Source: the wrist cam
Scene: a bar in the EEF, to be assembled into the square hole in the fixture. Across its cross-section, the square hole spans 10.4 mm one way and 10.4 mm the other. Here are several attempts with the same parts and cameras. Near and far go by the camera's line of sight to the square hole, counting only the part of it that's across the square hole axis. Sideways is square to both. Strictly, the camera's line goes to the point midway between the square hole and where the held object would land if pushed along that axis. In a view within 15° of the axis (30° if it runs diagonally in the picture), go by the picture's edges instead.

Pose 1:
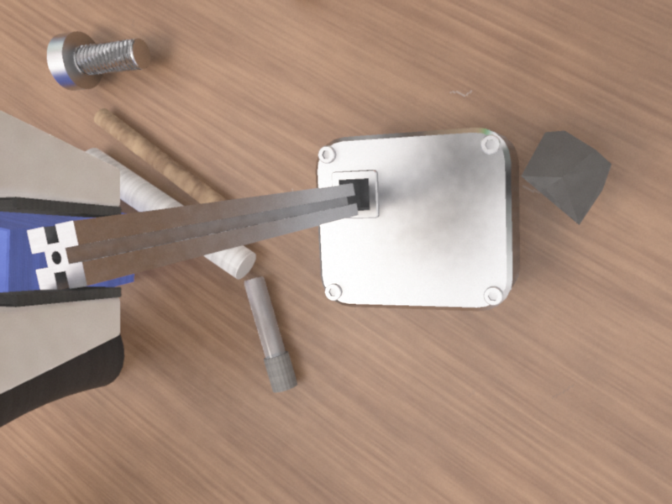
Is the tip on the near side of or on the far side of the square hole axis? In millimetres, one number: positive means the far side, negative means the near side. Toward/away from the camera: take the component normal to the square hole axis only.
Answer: +1.4
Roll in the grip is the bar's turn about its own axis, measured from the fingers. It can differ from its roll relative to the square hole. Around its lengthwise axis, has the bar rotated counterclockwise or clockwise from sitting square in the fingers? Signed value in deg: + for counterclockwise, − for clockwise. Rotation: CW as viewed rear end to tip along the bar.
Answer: +8
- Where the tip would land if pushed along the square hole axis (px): (350,200)
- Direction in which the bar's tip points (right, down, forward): [0.40, -0.15, 0.90]

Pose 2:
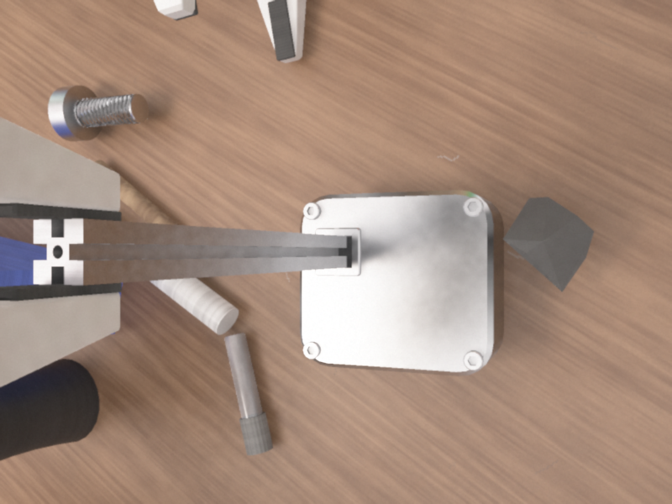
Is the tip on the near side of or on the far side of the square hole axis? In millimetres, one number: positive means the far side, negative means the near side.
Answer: 0.0
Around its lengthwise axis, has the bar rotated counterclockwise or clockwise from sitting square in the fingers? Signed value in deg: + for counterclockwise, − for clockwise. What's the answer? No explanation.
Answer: 0
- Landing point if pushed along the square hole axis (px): (336,252)
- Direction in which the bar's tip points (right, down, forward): [0.38, 0.00, 0.93]

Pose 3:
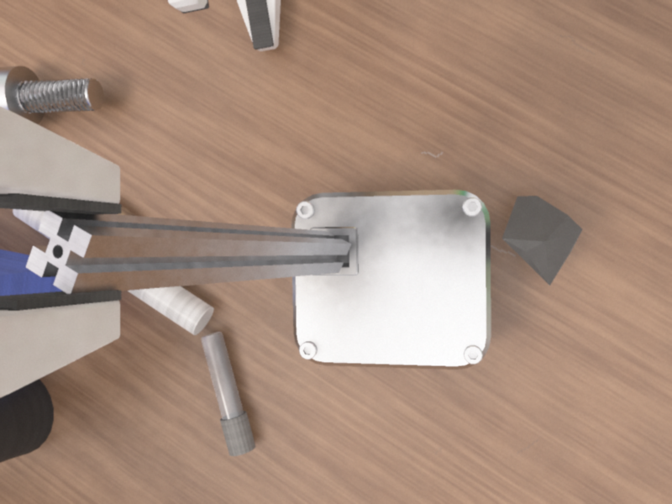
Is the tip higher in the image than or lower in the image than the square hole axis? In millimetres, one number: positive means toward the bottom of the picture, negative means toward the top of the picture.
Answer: 0.0
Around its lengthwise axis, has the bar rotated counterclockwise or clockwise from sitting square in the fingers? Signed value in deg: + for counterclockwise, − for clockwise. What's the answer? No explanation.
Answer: -25
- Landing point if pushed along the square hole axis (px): (333,251)
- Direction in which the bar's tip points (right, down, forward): [0.38, 0.00, 0.93]

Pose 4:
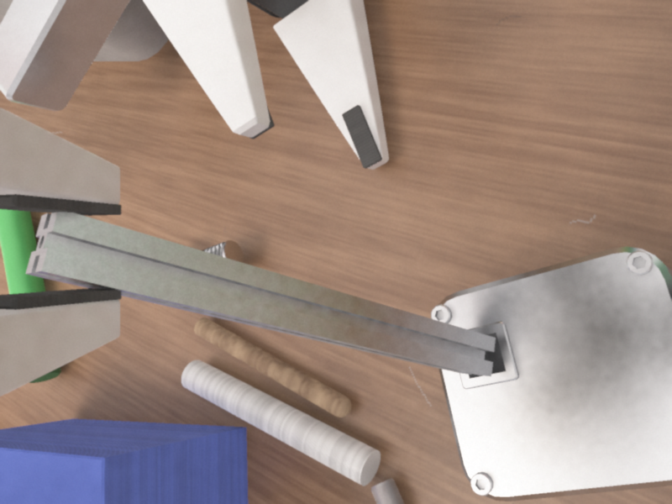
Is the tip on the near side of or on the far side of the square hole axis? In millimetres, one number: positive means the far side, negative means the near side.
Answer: -0.1
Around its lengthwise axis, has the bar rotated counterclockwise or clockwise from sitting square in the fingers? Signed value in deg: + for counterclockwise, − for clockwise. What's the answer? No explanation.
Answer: +4
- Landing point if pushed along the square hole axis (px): (482,355)
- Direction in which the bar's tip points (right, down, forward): [0.76, 0.26, 0.59]

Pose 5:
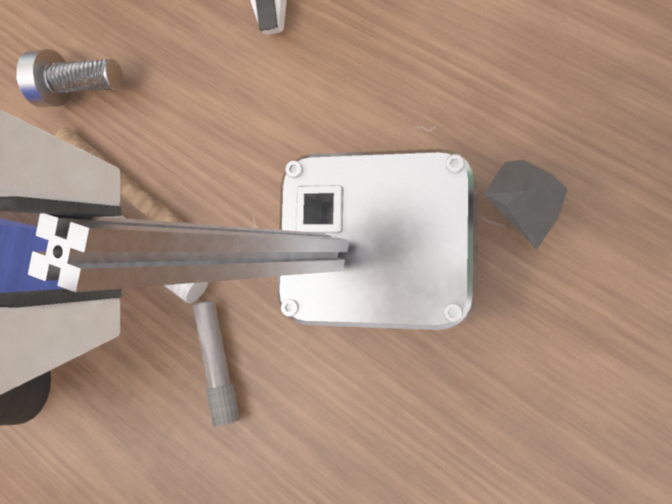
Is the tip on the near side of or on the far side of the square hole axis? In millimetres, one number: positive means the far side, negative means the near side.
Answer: -10.3
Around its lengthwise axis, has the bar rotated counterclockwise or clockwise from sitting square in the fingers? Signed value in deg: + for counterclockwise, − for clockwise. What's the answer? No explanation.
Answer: -15
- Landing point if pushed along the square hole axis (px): (334,252)
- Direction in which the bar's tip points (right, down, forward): [0.38, 0.00, 0.93]
